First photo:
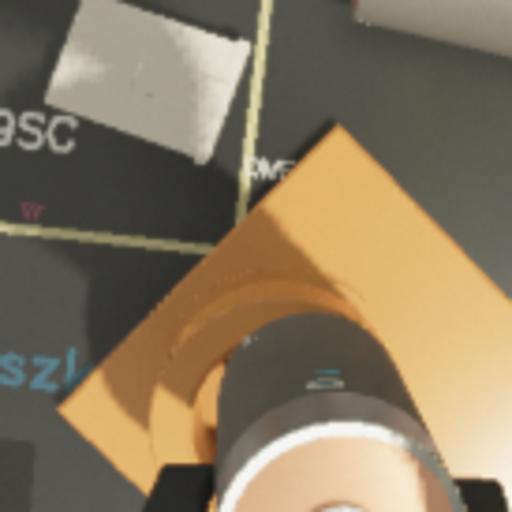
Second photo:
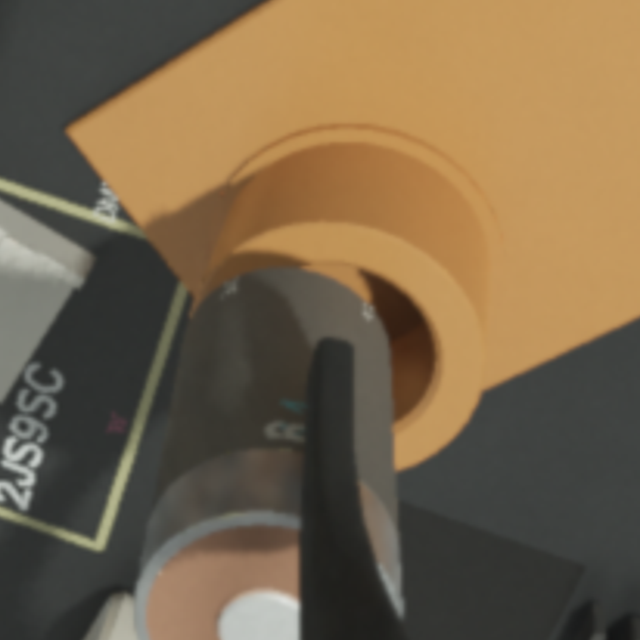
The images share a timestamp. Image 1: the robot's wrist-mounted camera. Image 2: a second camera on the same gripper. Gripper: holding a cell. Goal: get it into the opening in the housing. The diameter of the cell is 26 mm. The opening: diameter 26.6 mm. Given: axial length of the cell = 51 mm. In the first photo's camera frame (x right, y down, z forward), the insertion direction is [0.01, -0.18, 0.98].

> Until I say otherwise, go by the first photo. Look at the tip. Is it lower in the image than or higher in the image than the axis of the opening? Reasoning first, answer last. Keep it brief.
Tip at [310, 402], opening at [281, 429]
Gap along the axis ≈ 9.0 mm
Pushed straight in, it lands at [308, 390]
Its miss has a component of 39.1 px toward the top of the picture
Scale that way ≈ 6.68 px/mm
Offset = 39.1 / 6.68 = 5.9 mm
Final answer: higher
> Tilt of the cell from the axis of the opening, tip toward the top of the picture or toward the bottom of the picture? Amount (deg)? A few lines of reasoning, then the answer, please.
Tip at [310, 402]
30 mm back along its center line: [327, 477]
If it were straight, that would be at [319, 452]
The difference has a component of 25.0 px toward the bottom of the picture
At about 8.39 px/mm, that's 25.0 / 8.39 = 3.0 mm
Its tail end leans asin(3.0 / 30) = 6° that way, so its tip points toward the top of the picture
Final answer: up, 6 degrees
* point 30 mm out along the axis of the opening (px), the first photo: [284, 481]
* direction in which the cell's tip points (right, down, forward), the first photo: [-0.02, -0.27, 0.96]
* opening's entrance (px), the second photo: [333, 356]
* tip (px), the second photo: [285, 357]
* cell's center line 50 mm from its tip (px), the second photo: [266, 624]
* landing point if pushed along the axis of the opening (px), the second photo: [294, 320]
